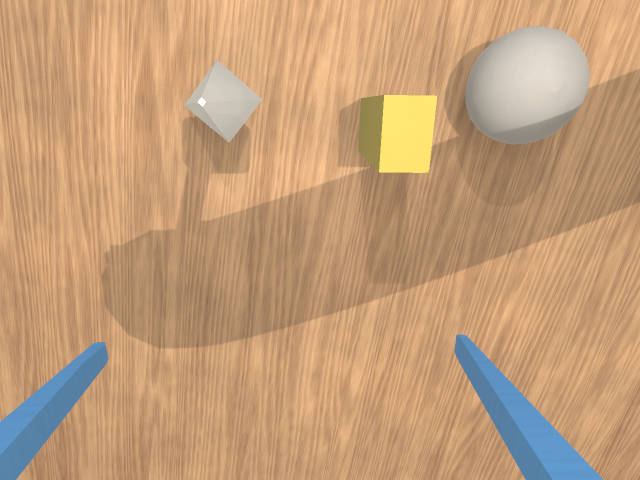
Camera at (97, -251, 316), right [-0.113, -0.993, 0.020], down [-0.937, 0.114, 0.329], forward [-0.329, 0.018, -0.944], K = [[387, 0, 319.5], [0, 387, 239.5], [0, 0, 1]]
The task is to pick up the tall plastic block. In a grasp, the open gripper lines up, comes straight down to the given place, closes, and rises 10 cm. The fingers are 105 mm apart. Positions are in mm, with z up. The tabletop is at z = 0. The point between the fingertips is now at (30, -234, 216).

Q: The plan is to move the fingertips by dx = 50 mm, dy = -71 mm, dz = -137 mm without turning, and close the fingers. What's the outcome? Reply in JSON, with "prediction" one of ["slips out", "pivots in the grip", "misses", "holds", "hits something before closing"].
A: {"prediction": "holds"}

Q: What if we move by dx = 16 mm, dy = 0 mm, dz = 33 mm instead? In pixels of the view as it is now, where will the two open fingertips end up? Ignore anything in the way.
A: (2, 382) and (511, 371)

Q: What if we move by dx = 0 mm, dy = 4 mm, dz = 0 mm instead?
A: (93, 351) and (442, 344)

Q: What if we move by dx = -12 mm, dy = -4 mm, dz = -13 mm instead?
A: (147, 356) and (454, 350)

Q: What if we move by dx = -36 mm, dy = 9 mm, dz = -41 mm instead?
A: (158, 365) and (401, 360)
